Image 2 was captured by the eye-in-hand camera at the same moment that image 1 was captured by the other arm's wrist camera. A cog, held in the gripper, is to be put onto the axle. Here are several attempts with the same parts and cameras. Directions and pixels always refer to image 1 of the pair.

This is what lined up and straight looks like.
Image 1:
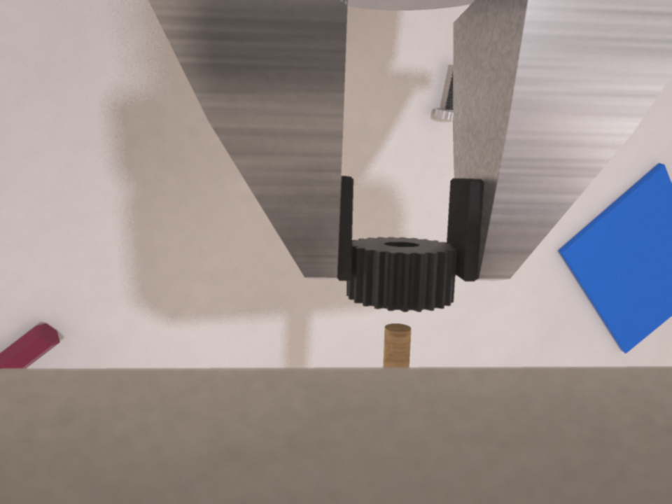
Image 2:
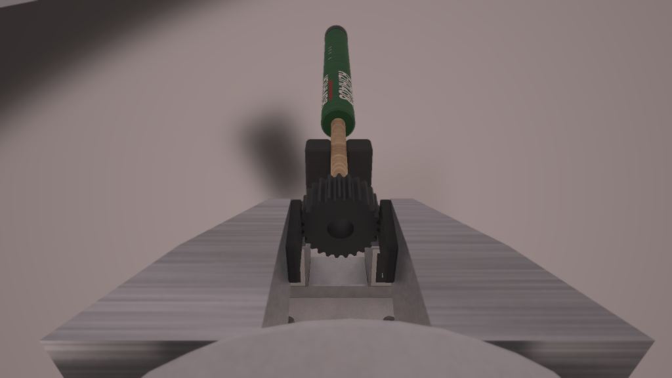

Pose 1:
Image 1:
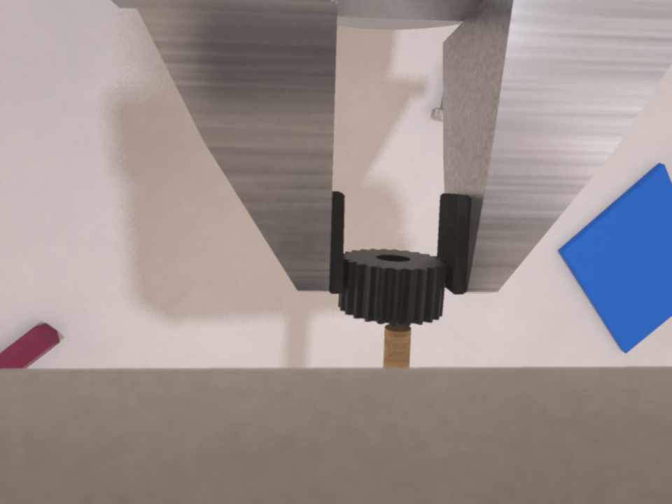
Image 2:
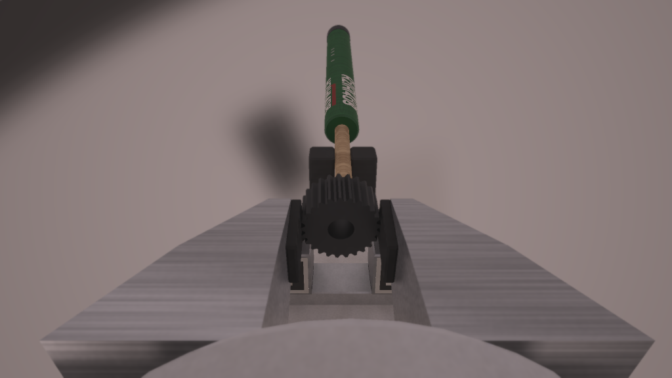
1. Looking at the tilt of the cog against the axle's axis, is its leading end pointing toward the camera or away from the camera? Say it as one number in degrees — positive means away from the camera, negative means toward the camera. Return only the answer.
0
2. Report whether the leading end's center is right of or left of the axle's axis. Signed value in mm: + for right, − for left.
-2
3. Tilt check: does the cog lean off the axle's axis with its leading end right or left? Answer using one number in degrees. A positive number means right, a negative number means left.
-1

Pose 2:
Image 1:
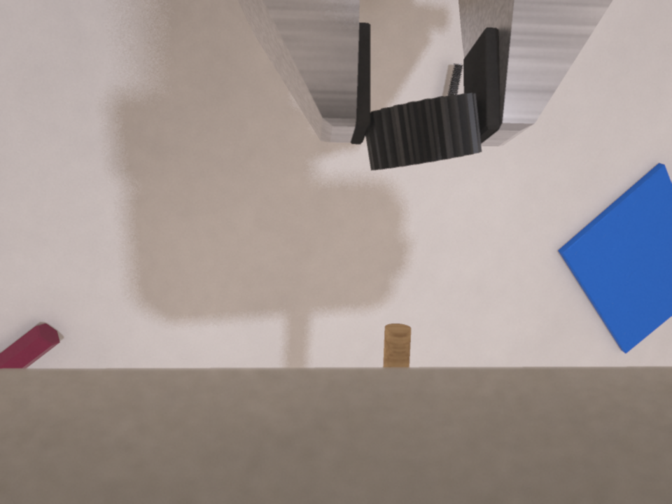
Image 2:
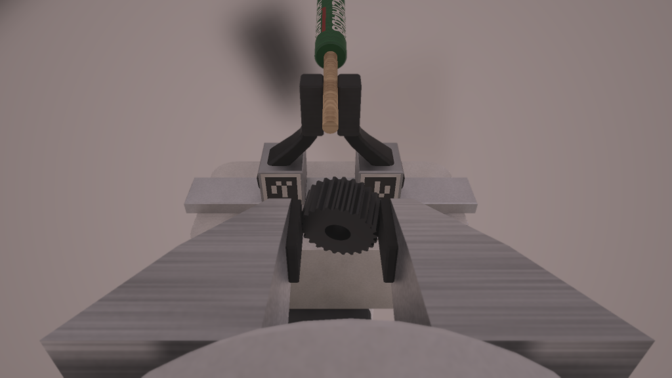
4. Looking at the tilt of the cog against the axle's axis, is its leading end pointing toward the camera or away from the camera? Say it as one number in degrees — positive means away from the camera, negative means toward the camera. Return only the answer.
3
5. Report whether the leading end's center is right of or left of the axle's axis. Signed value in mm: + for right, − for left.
3
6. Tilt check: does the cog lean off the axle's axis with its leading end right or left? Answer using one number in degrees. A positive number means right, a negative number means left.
10

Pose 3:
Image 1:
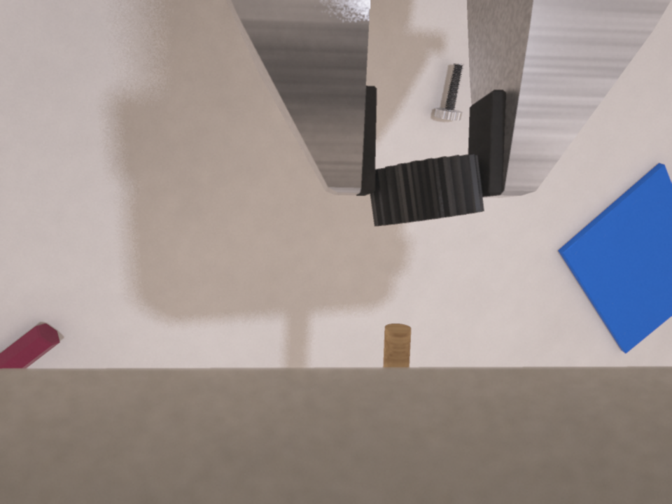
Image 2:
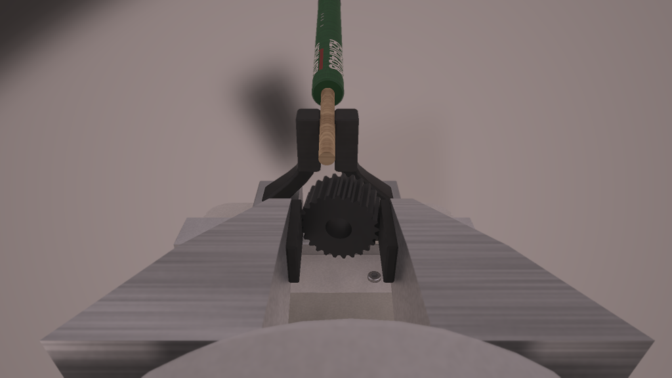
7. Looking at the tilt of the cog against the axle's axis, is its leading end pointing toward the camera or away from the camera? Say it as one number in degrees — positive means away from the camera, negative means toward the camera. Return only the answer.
-4
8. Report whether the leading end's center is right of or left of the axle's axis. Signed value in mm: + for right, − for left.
5
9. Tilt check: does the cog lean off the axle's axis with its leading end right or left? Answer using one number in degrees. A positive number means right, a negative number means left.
10

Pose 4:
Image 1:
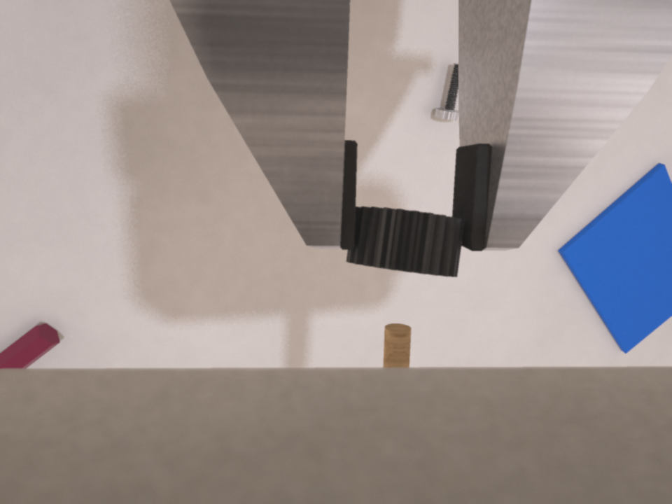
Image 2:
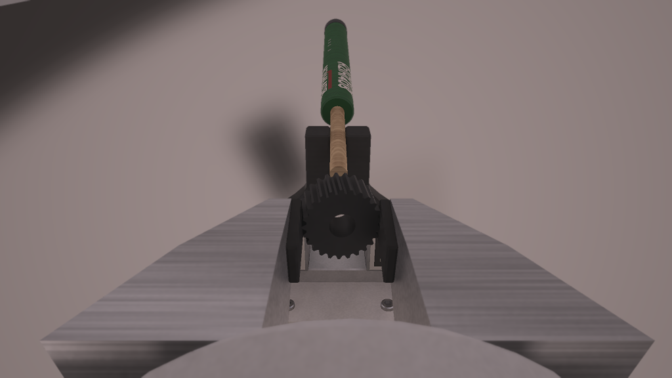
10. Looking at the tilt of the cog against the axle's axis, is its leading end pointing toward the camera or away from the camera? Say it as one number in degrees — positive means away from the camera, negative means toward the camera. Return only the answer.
-10
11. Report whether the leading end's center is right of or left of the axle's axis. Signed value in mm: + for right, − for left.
0
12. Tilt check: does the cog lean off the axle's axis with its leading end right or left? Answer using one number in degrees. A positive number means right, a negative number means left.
-5

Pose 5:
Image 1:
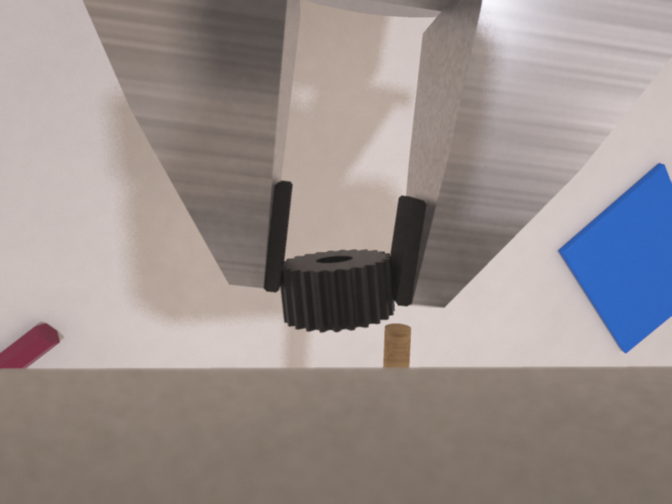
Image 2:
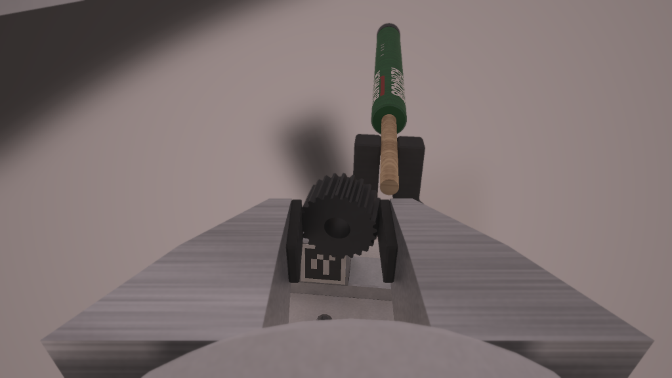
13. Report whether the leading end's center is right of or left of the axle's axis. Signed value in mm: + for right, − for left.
-11
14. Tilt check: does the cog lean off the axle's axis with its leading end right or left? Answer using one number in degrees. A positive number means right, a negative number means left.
6
